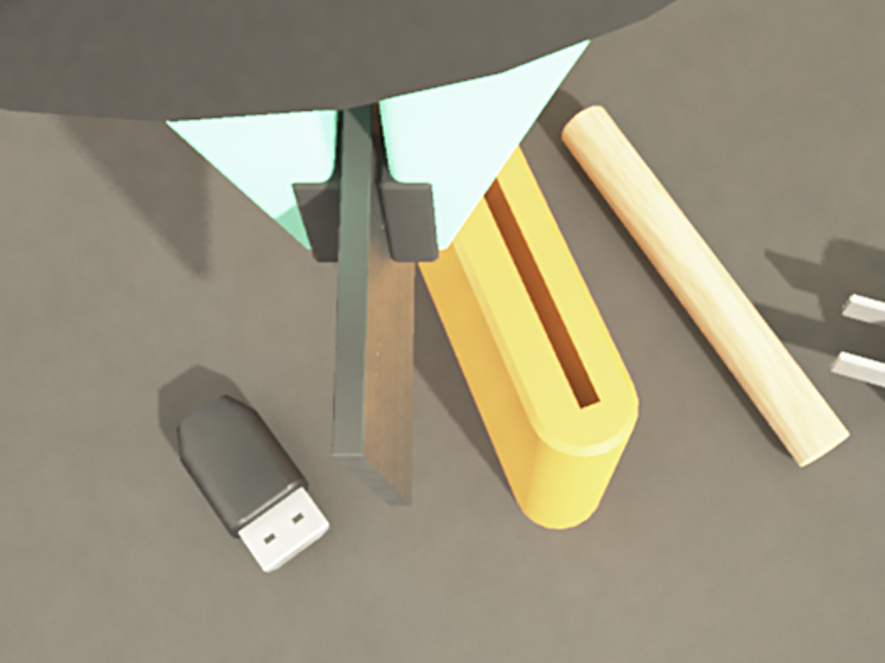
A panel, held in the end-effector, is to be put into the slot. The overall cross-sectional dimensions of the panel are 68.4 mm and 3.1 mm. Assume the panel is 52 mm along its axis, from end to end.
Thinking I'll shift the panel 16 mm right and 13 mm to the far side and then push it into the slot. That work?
No. Swing the panel's top 2.5° right and 8.2° to the far side, pivoting on its lower end. Roll it 21.6° counterclockwise, as seen from its top. Then make that move, and slide it straight in.
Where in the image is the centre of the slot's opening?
(505, 219)
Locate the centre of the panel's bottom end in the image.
(404, 279)
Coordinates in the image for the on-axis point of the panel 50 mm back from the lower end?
(359, 142)
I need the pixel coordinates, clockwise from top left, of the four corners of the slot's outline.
(421, 62), (440, 56), (601, 401), (580, 410)
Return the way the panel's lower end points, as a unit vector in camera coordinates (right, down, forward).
[0.03, 0.27, 0.96]
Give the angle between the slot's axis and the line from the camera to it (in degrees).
28.8°
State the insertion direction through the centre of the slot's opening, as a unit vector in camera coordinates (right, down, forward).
[-0.01, 0.40, 0.91]
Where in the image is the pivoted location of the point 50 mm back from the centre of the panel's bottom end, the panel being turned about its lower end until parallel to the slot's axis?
(379, 84)
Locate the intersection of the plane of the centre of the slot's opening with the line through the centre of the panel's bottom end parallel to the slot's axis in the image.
(406, 296)
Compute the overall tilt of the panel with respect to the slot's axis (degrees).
8.6°
